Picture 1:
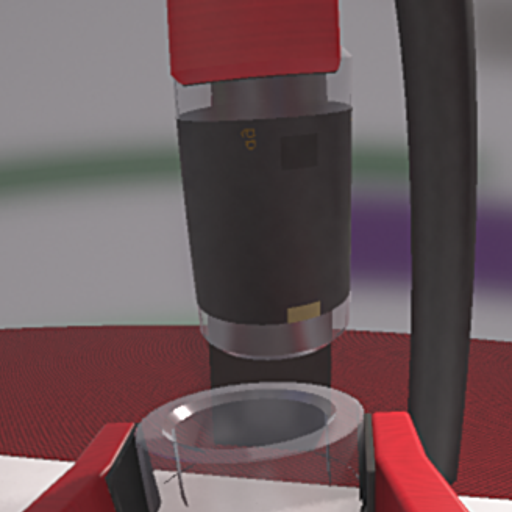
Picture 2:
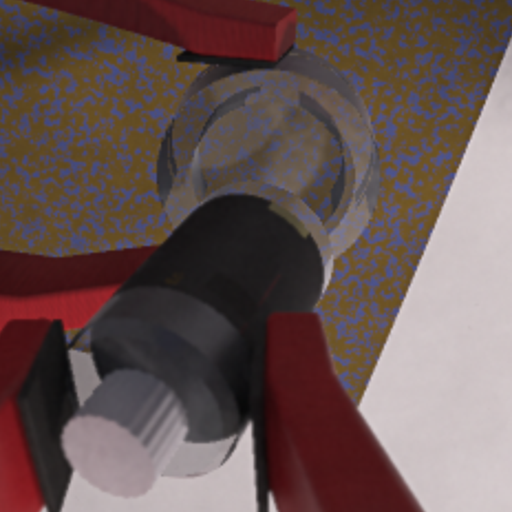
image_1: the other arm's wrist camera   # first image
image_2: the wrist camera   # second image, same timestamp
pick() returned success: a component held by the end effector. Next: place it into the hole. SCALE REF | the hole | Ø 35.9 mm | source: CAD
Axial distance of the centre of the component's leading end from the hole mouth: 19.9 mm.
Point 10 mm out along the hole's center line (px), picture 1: x=244, y=372
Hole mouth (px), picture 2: x=268, y=179

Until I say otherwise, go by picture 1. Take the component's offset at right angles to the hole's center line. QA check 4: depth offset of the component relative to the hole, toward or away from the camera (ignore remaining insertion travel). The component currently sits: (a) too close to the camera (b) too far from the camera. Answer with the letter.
a

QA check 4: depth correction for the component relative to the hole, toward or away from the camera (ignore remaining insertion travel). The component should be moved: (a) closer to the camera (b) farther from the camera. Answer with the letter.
b
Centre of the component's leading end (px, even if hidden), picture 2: x=263, y=246
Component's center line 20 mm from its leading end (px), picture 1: x=269, y=238

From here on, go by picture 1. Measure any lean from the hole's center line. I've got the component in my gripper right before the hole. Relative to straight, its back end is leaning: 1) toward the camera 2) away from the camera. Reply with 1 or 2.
1

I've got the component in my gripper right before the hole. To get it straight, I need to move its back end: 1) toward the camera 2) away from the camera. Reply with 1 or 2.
2
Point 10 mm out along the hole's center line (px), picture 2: x=266, y=196
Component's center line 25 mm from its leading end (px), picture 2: x=219, y=305
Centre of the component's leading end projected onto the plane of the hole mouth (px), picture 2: x=266, y=209
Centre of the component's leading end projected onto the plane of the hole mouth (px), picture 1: x=281, y=413
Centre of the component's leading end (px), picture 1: x=275, y=326
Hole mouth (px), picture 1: x=248, y=414
